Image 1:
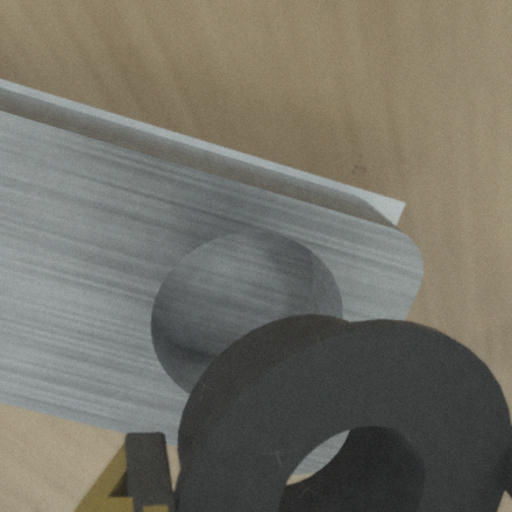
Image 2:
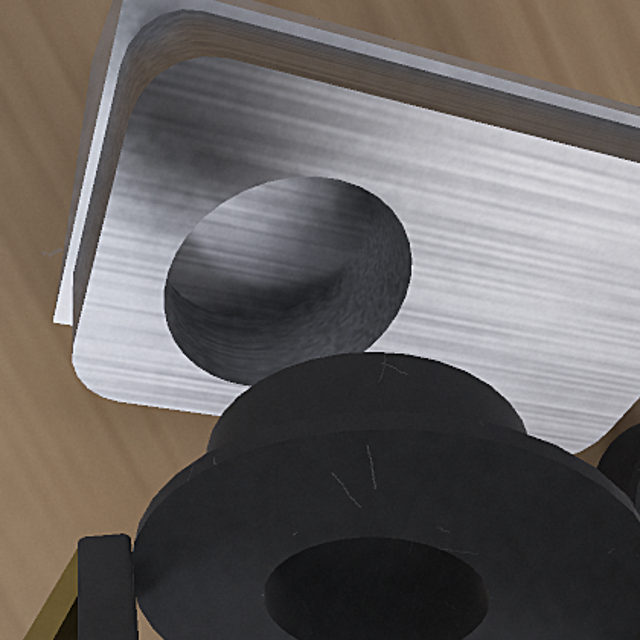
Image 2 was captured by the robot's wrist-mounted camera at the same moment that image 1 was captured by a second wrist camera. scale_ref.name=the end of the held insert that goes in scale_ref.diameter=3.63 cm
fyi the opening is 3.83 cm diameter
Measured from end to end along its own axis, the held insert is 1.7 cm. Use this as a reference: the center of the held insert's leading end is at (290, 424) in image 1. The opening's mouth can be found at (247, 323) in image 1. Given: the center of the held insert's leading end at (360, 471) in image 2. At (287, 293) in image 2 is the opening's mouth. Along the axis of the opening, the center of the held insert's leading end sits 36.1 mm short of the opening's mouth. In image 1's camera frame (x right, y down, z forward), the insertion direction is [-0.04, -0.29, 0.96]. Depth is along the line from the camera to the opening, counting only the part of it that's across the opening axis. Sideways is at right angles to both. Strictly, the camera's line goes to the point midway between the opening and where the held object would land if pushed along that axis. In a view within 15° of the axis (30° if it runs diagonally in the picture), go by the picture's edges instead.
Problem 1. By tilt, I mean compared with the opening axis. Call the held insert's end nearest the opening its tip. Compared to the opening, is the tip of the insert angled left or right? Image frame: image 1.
Left.

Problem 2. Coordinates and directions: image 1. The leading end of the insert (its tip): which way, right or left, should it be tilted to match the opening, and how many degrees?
Right, 12°

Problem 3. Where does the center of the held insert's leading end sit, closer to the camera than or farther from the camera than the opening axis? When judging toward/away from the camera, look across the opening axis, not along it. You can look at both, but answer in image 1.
Closer

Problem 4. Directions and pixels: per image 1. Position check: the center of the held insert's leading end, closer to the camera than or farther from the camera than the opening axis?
Closer

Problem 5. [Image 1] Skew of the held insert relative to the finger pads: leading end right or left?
Left
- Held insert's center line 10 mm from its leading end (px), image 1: (324, 464)
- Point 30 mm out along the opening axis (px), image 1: (284, 408)
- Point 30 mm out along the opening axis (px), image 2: (341, 429)
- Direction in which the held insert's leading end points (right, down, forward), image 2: [0.15, -0.66, 0.74]
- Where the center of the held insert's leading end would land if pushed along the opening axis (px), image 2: (290, 298)
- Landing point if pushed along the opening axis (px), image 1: (244, 318)
